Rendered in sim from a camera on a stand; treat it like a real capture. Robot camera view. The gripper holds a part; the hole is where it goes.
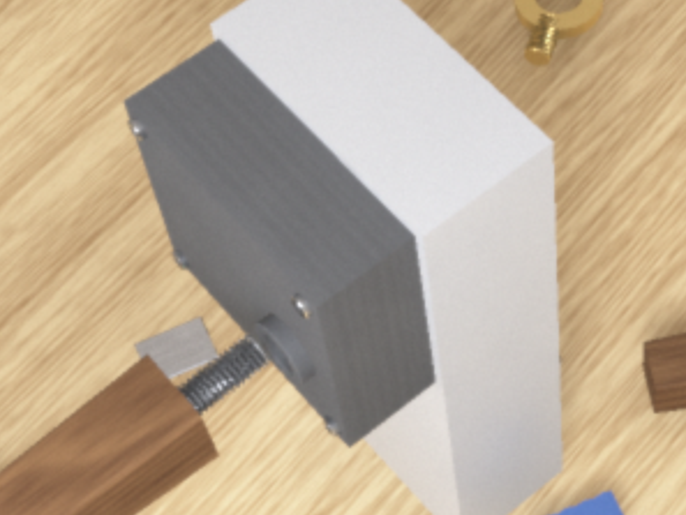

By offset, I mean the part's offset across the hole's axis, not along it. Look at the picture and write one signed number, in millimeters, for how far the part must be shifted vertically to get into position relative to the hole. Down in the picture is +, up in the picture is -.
+4 mm
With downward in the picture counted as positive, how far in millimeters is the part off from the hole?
-4 mm
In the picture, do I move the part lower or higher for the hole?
Move it lower in the picture.
